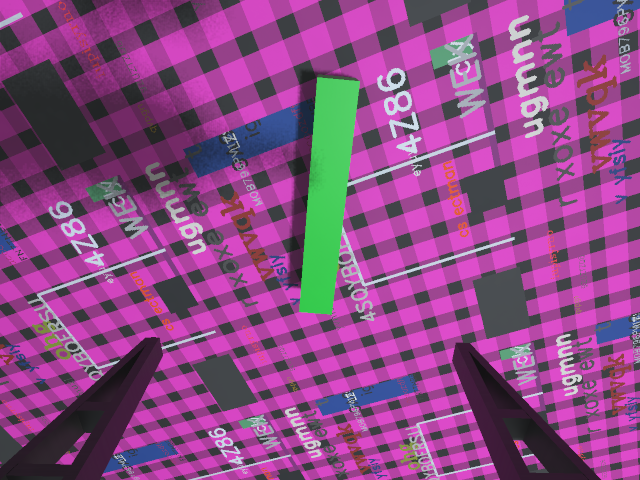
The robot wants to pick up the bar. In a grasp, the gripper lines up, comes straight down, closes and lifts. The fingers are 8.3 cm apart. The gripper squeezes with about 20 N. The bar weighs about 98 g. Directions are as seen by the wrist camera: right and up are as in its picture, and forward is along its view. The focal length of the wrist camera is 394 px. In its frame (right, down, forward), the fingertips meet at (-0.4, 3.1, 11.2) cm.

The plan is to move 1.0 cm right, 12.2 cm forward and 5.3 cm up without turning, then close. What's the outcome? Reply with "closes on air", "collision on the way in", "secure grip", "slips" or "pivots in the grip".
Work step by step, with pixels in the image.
Open fingertips: (260, 202) and (400, 204)
Their height above the table: 3.7 cm
Way in: clear.
Between the pads: nothing. They close 0.5 cm short of it.
Answer: closes on air

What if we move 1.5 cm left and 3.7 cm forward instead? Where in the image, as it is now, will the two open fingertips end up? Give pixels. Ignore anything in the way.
(161, 320) and (381, 324)

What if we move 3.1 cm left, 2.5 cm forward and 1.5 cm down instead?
(101, 370) and (340, 374)

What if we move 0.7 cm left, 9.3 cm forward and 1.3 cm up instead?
(219, 274) and (379, 276)

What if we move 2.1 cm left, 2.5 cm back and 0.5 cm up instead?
(19, 354) and (398, 360)

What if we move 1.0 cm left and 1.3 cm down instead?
(127, 392) and (419, 397)
